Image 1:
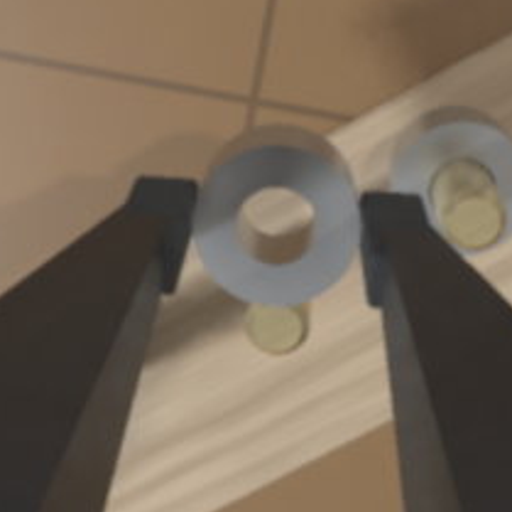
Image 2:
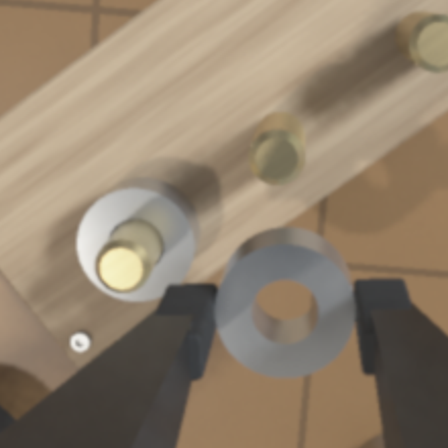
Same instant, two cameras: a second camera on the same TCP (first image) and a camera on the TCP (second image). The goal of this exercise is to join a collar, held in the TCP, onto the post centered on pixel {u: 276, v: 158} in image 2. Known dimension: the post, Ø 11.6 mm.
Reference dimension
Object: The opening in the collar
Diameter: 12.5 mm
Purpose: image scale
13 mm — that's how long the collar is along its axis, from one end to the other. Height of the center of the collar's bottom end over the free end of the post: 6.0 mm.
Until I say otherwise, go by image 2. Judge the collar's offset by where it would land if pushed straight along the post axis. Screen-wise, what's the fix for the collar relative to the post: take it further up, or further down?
Take it further up on the screen.

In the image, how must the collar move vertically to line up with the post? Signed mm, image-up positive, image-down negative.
+25 mm

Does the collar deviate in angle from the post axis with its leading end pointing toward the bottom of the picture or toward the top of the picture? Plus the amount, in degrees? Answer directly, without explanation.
0.0 deg

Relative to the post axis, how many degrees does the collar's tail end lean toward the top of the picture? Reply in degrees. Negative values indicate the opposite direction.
0.0

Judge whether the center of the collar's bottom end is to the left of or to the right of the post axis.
right

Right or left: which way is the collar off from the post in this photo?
It's off to the right.
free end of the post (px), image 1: (277, 328)
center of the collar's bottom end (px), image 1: (278, 199)
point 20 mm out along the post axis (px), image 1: (272, 384)
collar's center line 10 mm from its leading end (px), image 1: (277, 220)
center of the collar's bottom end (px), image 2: (286, 289)
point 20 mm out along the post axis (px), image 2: (274, 179)
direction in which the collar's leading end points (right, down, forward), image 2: [0.00, -0.18, 0.98]
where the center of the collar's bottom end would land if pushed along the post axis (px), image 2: (286, 280)
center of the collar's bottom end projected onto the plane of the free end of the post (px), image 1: (280, 188)
